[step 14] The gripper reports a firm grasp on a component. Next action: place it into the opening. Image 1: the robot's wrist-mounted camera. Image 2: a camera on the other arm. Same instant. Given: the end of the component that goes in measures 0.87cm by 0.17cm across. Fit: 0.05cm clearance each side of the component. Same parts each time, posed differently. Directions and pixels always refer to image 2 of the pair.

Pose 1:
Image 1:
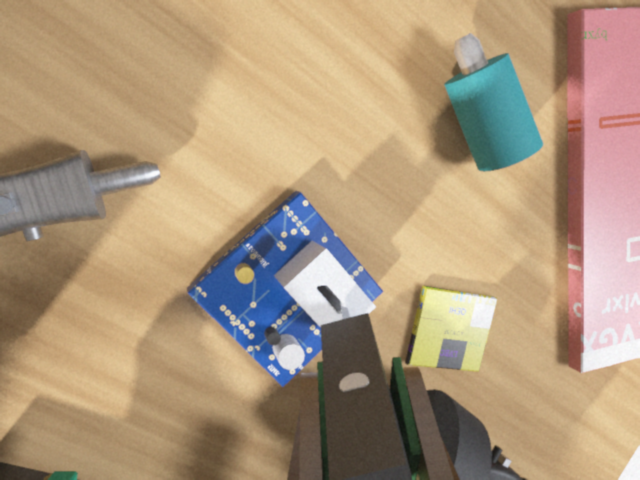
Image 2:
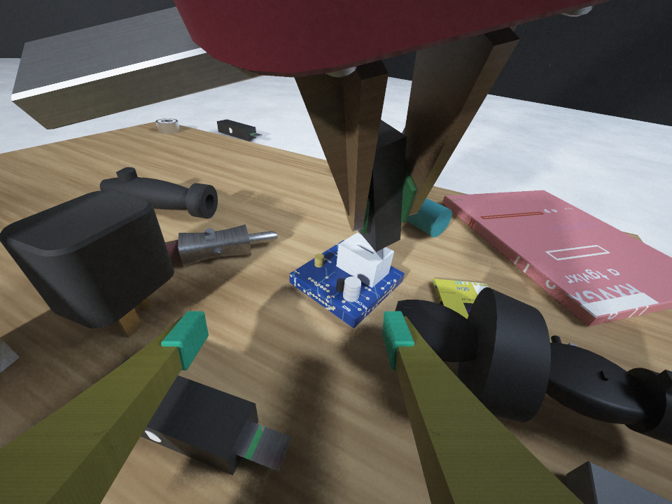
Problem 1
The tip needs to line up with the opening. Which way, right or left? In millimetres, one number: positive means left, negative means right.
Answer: 6
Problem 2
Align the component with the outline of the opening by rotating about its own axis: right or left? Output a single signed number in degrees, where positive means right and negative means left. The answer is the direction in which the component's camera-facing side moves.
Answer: 22.4
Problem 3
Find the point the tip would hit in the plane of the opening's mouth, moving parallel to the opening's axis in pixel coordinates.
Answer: (378, 254)
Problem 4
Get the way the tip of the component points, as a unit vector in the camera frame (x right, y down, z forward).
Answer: [0.14, 0.63, 0.76]

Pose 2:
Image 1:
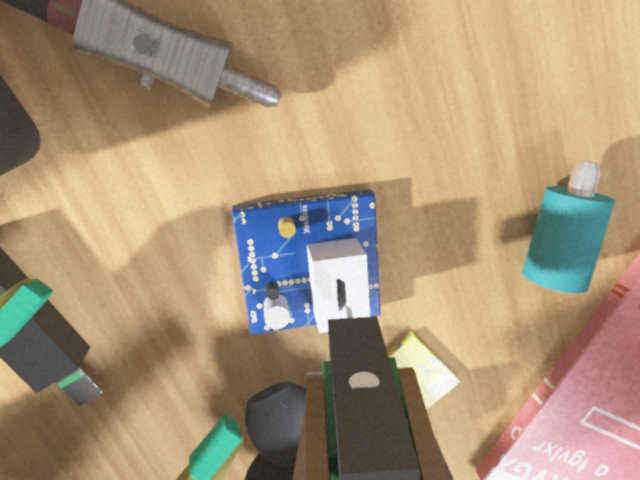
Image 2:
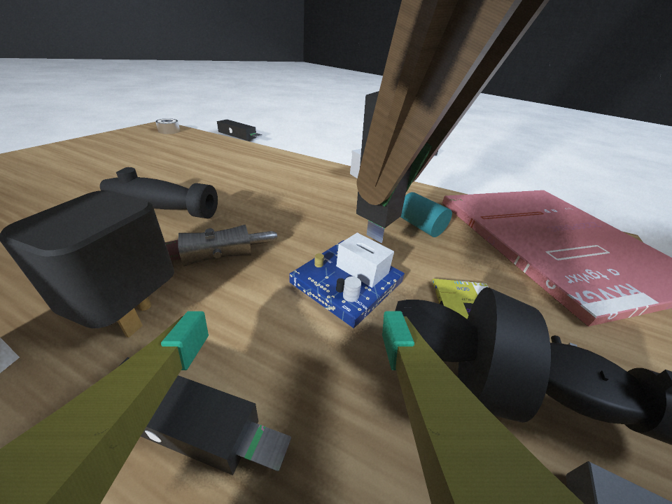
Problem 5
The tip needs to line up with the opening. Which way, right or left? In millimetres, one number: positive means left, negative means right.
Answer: 3
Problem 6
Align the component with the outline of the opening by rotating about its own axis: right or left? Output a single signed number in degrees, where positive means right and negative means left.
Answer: 2.1
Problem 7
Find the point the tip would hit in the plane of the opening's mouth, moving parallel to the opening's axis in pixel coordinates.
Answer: (372, 250)
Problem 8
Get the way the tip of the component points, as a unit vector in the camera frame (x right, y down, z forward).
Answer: [-0.01, 0.75, 0.67]

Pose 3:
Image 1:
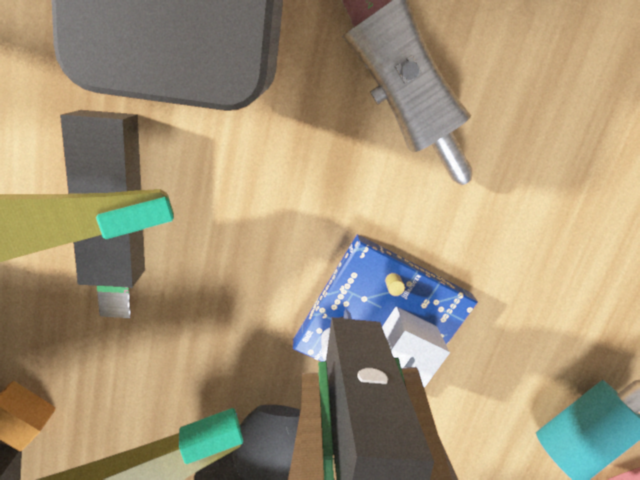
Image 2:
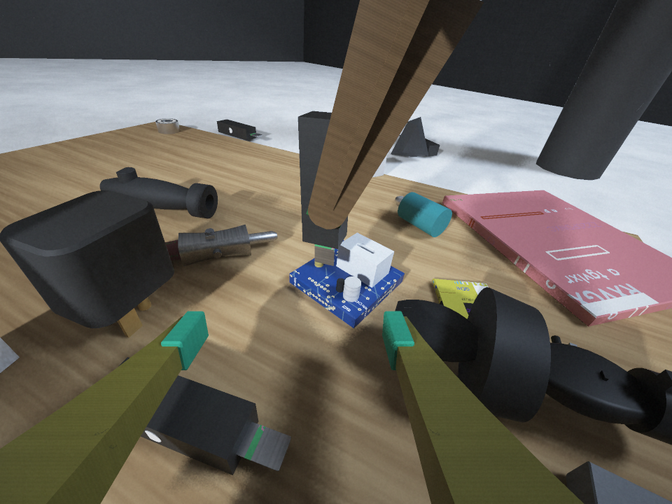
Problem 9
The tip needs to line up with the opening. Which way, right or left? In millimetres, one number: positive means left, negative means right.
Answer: -17
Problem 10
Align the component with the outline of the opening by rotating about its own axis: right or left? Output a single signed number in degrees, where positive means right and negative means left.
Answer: -21.2
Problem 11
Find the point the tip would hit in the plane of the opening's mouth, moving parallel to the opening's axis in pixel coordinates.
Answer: (324, 263)
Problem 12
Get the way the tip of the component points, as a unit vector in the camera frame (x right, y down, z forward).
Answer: [-0.02, 0.82, 0.57]

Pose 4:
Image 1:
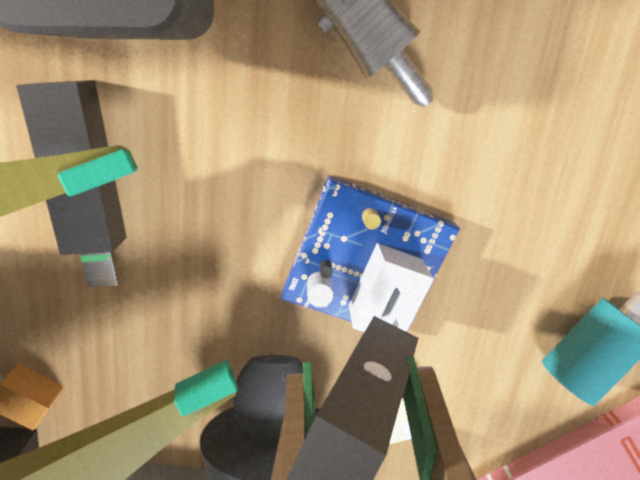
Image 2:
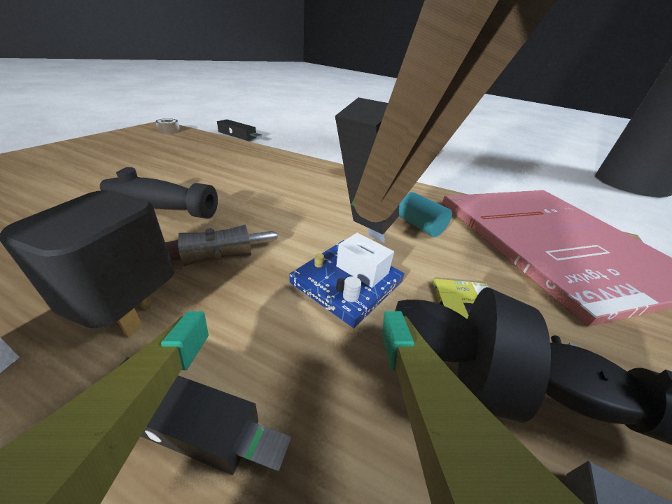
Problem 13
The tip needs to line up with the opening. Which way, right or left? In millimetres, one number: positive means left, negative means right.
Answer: 4
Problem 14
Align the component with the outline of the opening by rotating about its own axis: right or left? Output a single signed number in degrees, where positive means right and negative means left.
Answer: -0.2
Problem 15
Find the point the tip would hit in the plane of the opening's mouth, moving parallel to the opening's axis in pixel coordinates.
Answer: (374, 251)
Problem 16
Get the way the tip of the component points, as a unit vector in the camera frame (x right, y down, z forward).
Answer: [0.18, 0.61, 0.77]

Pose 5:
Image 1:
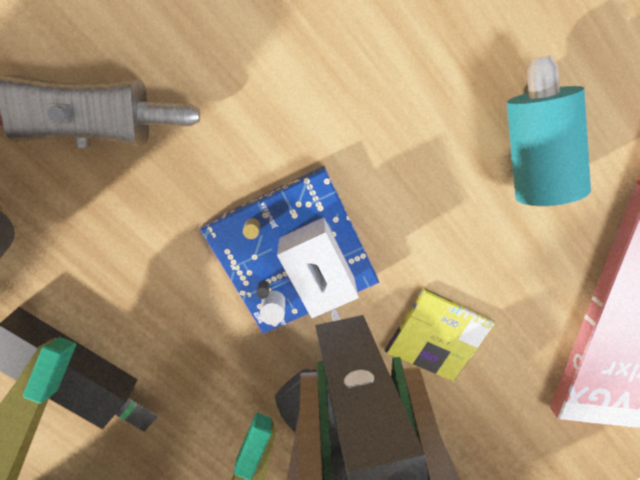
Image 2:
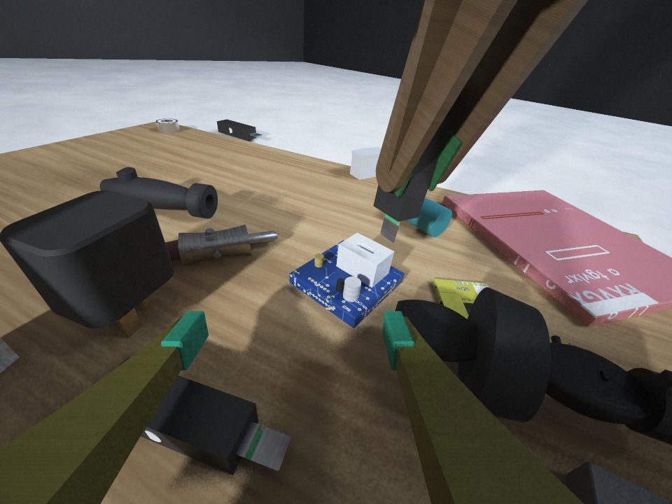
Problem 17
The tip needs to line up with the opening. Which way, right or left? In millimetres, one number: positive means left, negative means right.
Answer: 9
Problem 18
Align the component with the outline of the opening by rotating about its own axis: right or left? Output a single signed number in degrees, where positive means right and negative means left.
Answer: 15.9
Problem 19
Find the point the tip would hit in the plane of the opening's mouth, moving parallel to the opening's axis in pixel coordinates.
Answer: (383, 256)
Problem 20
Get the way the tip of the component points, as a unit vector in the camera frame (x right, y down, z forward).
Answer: [-0.14, 0.83, 0.54]
